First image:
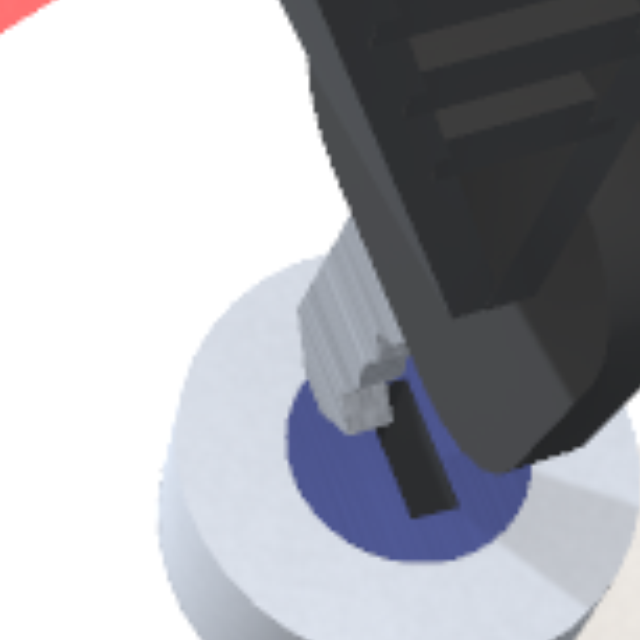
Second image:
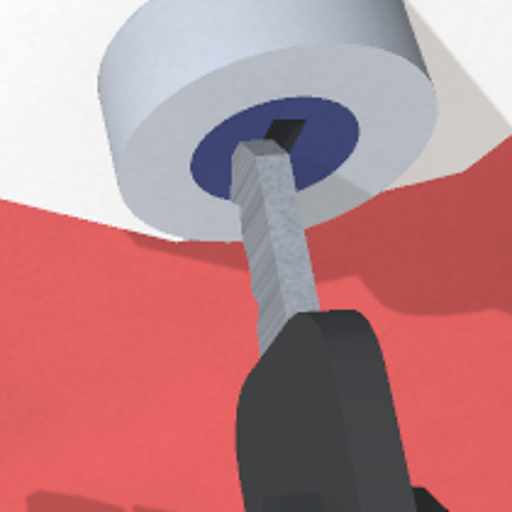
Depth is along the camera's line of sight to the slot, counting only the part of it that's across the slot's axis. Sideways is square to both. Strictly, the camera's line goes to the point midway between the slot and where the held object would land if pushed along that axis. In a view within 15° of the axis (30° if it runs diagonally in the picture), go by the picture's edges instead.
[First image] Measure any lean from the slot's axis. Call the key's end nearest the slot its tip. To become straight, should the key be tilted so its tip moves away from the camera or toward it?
It should be tilted so its tip moves toward the camera.
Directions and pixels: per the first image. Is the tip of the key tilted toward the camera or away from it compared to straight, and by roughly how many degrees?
Away from the camera, 7°
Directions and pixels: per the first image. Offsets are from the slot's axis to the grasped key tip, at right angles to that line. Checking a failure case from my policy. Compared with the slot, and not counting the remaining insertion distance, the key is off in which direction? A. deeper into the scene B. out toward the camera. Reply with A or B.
A
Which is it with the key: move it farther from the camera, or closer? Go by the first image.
Move it closer to the camera, 0.6 mm.
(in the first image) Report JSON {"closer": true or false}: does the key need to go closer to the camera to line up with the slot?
{"closer": true}
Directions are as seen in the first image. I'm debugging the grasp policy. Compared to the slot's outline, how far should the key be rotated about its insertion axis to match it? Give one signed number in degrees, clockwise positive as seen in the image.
3°
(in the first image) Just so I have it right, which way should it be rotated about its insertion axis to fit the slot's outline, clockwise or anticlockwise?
Clockwise
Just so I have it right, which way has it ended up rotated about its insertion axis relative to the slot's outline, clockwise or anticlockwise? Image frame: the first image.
Anticlockwise
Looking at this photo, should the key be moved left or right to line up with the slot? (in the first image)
It should be moved right.
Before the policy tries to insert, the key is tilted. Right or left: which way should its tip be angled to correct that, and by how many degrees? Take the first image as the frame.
Right, 6 degrees
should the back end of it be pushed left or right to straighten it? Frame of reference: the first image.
left
